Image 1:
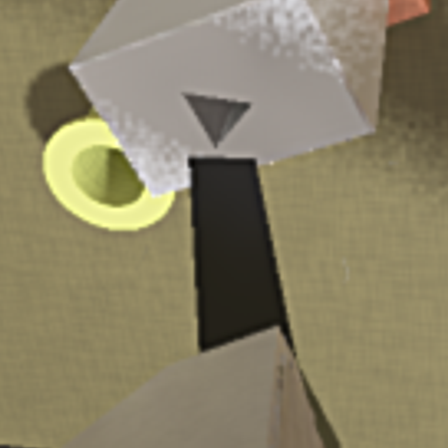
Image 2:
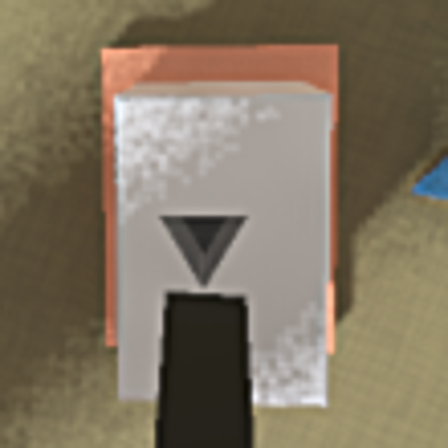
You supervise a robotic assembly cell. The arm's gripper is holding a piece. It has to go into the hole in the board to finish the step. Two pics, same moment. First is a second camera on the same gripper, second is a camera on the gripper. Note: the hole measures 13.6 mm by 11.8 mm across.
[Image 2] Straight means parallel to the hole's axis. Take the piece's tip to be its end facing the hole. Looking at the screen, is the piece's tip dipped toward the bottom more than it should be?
No

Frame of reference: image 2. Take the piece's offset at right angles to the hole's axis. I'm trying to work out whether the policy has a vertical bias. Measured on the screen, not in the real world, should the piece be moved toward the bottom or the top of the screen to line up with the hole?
Top

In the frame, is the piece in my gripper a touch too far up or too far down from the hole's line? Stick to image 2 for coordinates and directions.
down
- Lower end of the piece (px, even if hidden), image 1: [219, 172]
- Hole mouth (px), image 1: [216, 115]
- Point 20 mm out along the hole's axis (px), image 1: [186, 191]
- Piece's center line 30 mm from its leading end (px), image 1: [235, 303]
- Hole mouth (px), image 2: [203, 241]
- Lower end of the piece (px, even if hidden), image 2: [204, 309]
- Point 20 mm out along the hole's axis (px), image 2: [202, 270]
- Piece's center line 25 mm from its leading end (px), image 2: [203, 435]
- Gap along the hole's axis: 18 mm
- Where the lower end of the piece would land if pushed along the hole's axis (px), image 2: [205, 278]
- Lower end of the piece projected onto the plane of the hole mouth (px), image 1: [243, 105]

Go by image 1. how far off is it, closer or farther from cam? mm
closer, 4 mm

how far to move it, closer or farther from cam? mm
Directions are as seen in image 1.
farther, 4 mm

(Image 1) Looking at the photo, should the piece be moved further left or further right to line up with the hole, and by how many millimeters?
Further left, 4 mm
